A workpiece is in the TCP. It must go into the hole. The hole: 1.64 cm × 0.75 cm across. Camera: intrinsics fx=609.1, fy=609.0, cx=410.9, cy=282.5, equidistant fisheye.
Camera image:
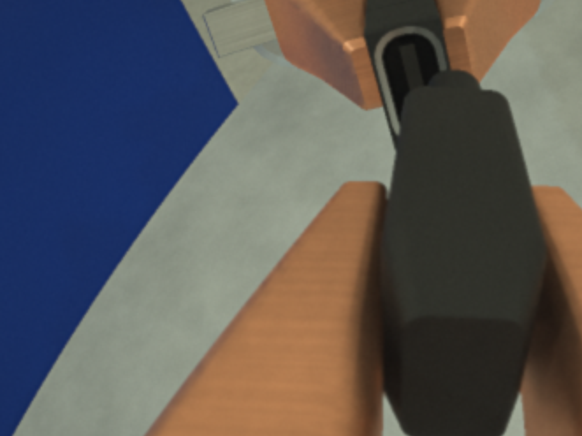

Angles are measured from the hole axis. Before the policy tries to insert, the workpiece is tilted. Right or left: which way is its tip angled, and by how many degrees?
Right, 5 degrees
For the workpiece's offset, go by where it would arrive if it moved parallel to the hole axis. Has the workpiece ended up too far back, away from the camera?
Yes
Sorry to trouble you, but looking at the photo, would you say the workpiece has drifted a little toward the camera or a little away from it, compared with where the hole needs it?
away
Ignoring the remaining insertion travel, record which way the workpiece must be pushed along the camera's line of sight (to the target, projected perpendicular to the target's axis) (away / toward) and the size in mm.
Toward, 2.3 mm
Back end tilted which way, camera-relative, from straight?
Toward the camera.
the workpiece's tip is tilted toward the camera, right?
no
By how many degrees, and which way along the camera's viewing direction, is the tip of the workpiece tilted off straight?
3° away from the camera
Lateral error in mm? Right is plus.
3.7 mm
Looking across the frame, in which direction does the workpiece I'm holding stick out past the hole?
To the right.
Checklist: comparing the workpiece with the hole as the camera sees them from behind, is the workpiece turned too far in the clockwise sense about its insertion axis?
Yes
